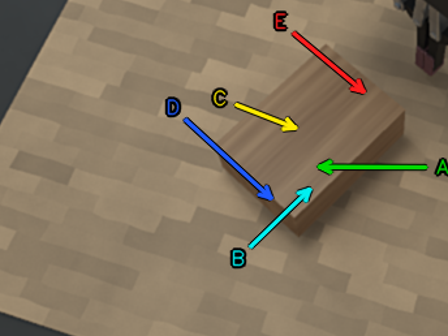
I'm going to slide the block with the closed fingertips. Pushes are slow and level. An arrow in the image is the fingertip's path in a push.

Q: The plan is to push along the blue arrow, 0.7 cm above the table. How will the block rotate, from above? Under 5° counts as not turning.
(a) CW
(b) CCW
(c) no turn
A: b
